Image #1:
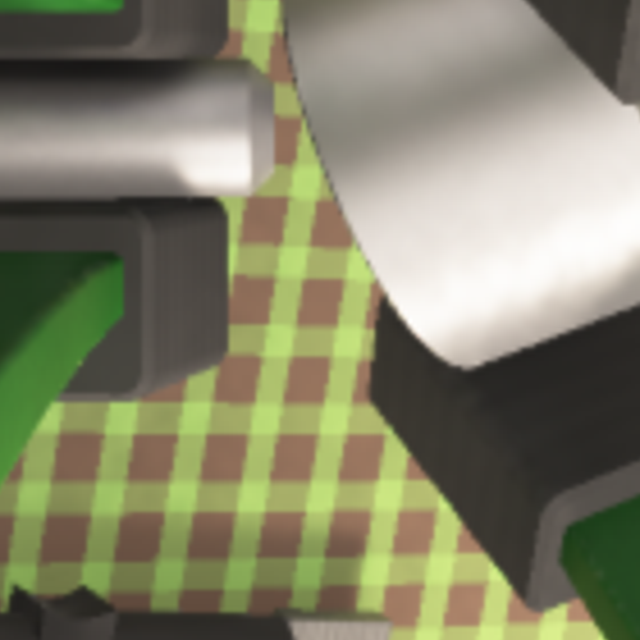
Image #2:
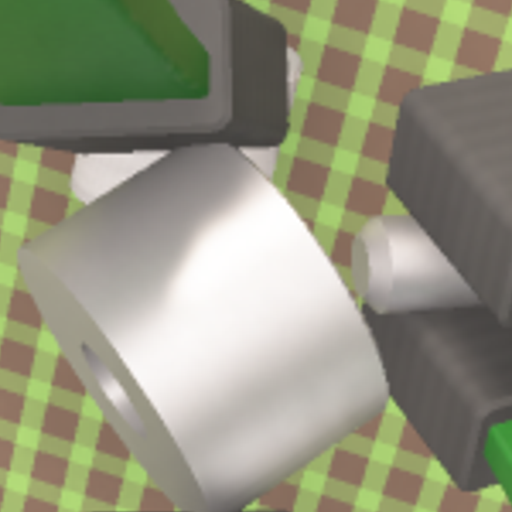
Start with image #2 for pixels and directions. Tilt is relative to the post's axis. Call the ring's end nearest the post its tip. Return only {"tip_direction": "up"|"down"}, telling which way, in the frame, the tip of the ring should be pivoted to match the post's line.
{"tip_direction": "down"}
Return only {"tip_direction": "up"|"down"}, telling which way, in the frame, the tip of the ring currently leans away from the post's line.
{"tip_direction": "up"}
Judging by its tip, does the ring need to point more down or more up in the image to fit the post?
down
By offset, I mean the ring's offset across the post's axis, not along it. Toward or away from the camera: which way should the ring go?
Away from the camera
